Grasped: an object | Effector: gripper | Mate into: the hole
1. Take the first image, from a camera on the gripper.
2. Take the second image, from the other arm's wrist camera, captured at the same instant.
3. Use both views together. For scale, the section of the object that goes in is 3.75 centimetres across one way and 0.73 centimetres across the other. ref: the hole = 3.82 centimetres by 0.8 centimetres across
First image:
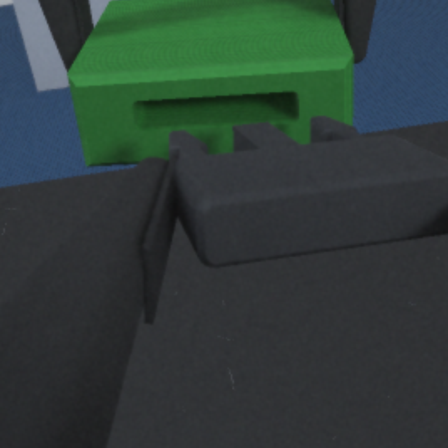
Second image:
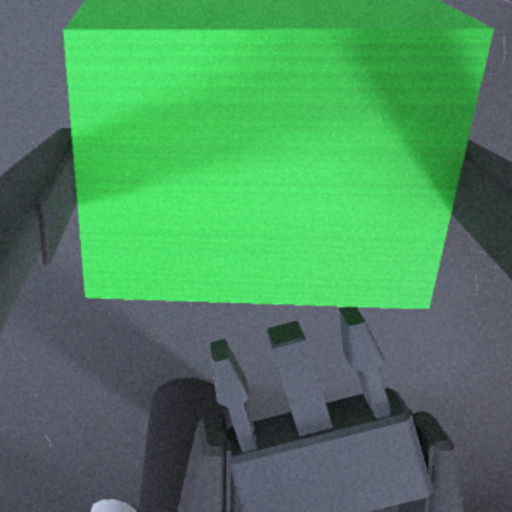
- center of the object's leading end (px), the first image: (250, 140)
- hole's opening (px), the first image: (215, 111)
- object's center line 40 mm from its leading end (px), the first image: (333, 210)
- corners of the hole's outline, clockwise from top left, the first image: (131, 101), (298, 90), (299, 122), (136, 131)
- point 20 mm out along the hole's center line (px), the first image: (211, 158)
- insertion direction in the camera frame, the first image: [0.09, -0.43, 0.90]
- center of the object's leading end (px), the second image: (284, 332)
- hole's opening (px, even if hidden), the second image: (251, 272)
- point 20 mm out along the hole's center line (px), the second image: (247, 342)
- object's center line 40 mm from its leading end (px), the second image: (333, 489)
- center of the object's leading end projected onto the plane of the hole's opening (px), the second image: (290, 277)
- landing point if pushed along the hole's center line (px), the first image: (249, 105)
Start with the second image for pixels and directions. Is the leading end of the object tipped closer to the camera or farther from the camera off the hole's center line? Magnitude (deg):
farther, 10°
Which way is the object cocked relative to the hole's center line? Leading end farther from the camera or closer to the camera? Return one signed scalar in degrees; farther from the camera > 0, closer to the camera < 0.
10
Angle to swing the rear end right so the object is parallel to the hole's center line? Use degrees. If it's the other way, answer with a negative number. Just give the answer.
-20
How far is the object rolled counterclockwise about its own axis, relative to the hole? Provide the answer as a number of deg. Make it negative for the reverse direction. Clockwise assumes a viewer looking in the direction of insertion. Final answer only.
-4
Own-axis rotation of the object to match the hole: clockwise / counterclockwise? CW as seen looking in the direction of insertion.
counterclockwise
